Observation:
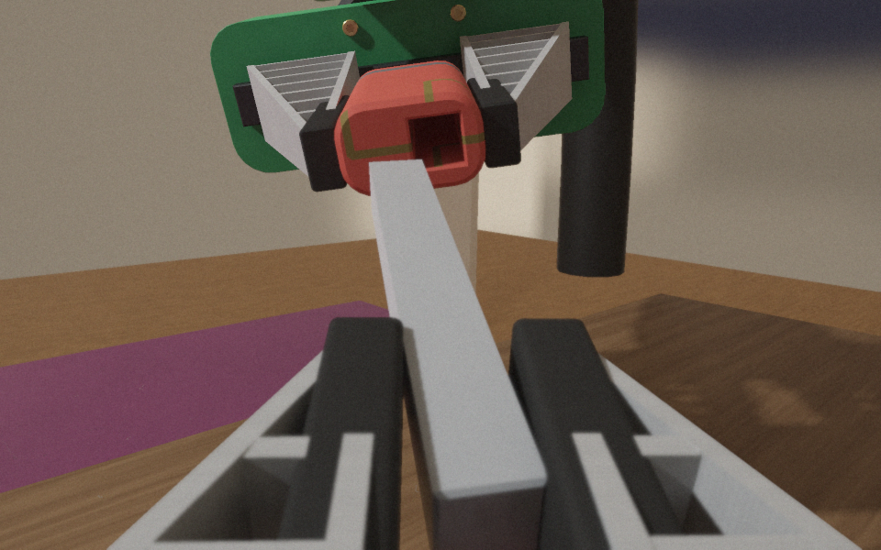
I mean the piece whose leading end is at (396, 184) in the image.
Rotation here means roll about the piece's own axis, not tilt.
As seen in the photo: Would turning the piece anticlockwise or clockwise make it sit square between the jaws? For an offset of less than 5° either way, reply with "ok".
ok
